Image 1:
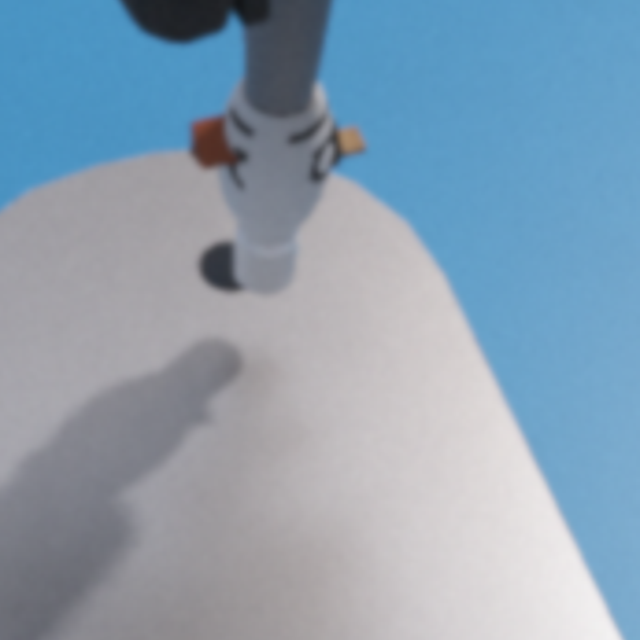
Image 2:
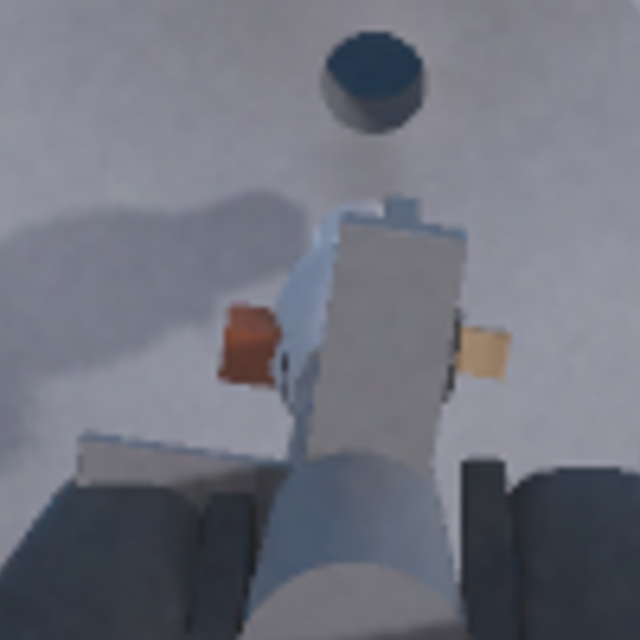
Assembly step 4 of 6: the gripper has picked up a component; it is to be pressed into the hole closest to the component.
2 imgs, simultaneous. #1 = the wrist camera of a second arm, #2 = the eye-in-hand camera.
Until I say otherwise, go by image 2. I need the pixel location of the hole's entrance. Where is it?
[373, 83]

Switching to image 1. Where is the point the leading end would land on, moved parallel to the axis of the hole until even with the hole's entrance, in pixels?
[260, 324]

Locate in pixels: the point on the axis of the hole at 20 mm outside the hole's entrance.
[239, 92]

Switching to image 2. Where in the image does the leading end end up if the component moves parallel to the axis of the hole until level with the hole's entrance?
[363, 204]

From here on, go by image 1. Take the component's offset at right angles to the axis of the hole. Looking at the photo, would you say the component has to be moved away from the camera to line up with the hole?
Yes

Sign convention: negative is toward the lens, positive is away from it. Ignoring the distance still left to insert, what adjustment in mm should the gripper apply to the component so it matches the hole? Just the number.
5

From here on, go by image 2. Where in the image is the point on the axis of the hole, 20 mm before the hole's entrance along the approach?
[371, 201]

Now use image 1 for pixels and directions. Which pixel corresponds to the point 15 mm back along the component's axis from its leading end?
[275, 137]

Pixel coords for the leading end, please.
[264, 272]

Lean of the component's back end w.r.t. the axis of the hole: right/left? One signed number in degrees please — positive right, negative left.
0

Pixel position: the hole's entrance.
[230, 266]

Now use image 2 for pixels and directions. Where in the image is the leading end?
[362, 246]

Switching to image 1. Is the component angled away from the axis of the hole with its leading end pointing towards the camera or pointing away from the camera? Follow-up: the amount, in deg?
0°

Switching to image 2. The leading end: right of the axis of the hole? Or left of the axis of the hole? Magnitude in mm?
0 mm
